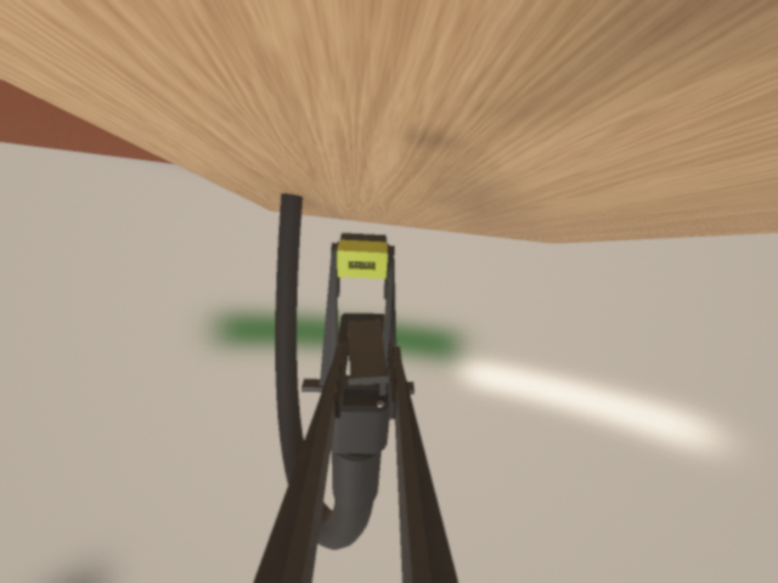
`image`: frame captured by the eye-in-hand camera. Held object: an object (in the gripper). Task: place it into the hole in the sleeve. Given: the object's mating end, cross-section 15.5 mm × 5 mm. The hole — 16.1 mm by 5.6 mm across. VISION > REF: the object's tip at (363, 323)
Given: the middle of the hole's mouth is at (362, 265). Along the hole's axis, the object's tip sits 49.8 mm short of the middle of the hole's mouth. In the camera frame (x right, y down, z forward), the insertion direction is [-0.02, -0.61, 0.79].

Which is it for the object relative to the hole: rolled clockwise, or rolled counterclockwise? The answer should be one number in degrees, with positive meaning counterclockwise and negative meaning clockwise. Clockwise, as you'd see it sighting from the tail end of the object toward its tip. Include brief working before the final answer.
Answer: Across its tip, its midline runs from (347, 324) to (380, 322)
Matched to the hole, that would run from (347, 324) to (380, 322)
So it's rolled about 0°
Answer: 0
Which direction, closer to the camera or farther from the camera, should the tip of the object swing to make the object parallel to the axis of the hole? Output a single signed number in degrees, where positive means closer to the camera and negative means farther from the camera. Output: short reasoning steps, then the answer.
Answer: If it were straight, the object would be seen about 43° from end-on
It's seen about 54° from end-on
Its tail end leans 54 - 43 = 11° farther from the camera, so its tip points closer to the camera
Answer: -11
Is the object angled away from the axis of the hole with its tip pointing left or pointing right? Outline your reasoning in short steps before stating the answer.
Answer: Tip at (363, 323)
20 mm back along its center line: (367, 360)
If it were straight, that would be at (362, 355)
The difference has a component of 5.5 px right
At about 2.32 px/mm, that's 5.5 / 2.32 = 2.4 mm
Its tail end leans asin(2.4 / 20) = 7° that way, so its tip points left
Answer: left
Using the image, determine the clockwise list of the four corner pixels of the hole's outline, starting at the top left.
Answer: (348, 260), (376, 262), (375, 270), (348, 268)
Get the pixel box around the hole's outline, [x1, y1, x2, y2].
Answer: [348, 260, 376, 270]
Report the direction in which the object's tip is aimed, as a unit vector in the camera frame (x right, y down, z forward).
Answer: [-0.12, -0.74, 0.66]
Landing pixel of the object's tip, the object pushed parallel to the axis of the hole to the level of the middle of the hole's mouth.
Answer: (367, 265)
